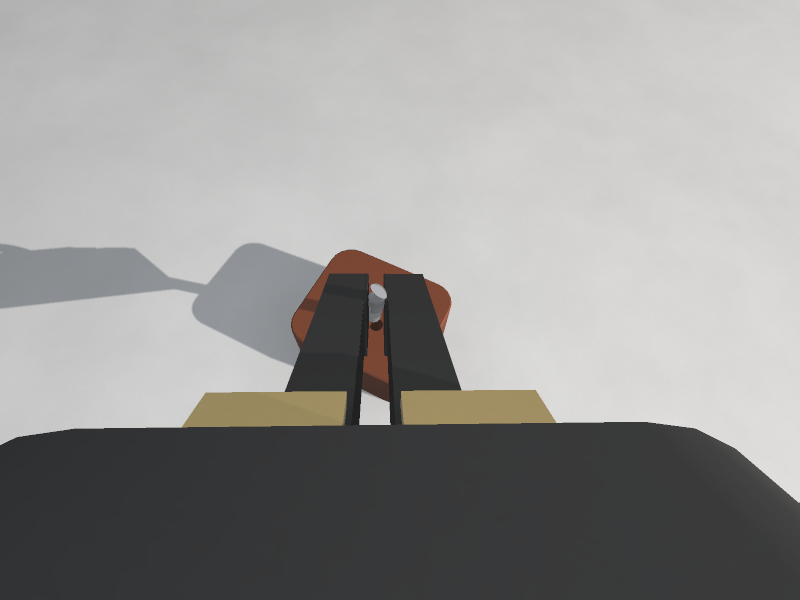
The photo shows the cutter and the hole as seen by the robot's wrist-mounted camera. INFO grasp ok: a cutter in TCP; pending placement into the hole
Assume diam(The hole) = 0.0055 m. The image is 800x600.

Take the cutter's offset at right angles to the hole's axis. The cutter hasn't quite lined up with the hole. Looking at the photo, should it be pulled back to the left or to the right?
It should be pulled back to the right.

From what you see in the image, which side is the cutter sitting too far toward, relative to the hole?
The left

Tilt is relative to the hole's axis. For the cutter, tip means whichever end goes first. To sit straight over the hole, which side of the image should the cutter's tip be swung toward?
Right

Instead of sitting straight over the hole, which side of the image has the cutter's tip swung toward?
Left

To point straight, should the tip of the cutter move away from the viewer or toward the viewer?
toward
